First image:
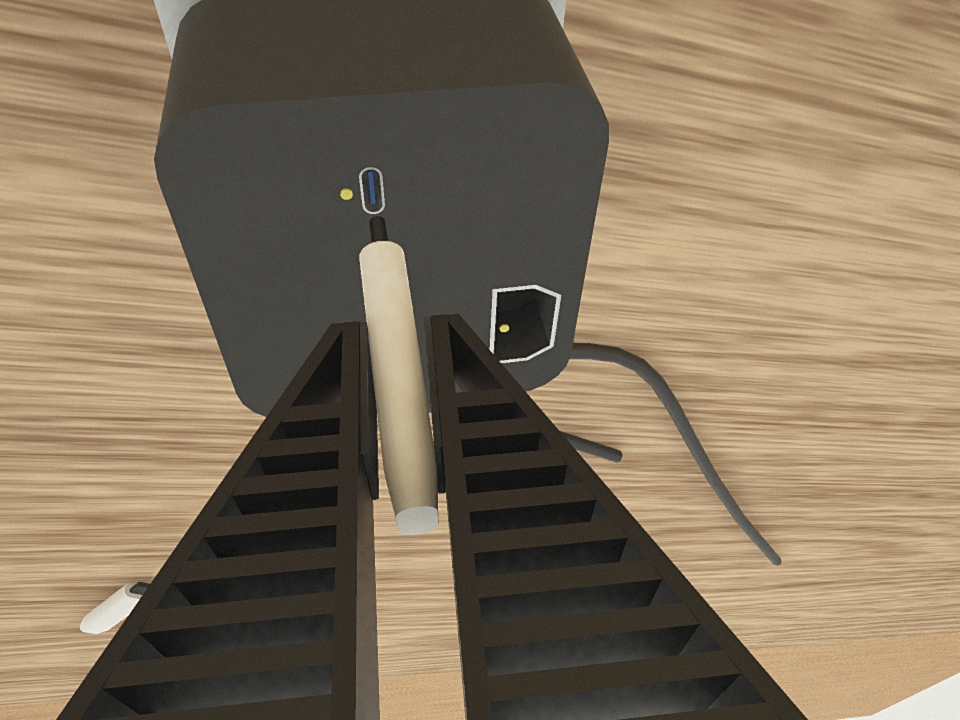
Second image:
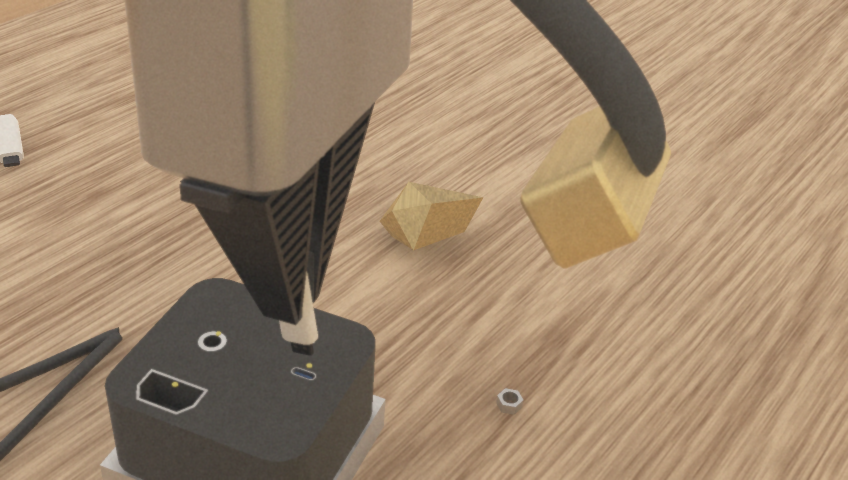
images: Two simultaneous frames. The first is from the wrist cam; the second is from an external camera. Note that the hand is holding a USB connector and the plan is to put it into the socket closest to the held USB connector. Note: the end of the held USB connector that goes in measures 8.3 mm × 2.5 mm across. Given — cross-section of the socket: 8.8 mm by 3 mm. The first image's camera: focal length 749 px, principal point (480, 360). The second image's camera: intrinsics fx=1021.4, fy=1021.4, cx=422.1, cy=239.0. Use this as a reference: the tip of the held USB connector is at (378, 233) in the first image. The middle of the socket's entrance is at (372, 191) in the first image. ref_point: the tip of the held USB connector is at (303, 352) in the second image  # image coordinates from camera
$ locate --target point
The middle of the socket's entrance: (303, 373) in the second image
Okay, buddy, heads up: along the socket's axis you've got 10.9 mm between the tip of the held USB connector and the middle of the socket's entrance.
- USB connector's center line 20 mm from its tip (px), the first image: (392, 336)
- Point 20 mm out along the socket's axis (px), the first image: (382, 271)
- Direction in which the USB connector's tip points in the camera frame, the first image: [-0.17, -0.84, 0.51]
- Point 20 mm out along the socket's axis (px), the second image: (303, 333)
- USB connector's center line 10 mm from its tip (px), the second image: (299, 330)
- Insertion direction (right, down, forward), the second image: [-0.06, 0.79, 0.61]
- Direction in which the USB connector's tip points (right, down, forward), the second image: [0.07, 0.81, 0.58]
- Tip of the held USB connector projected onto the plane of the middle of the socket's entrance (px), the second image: (303, 374)
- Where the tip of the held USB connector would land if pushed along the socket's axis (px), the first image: (373, 191)

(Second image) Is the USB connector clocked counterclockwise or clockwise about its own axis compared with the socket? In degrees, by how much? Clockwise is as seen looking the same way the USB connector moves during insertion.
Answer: 1.5 deg counterclockwise

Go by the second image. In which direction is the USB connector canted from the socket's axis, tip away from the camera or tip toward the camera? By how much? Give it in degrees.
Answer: 3.6 deg toward

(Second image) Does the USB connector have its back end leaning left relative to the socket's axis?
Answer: Yes

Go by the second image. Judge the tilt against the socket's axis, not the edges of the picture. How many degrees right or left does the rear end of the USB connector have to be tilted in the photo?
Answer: 7.6° right.
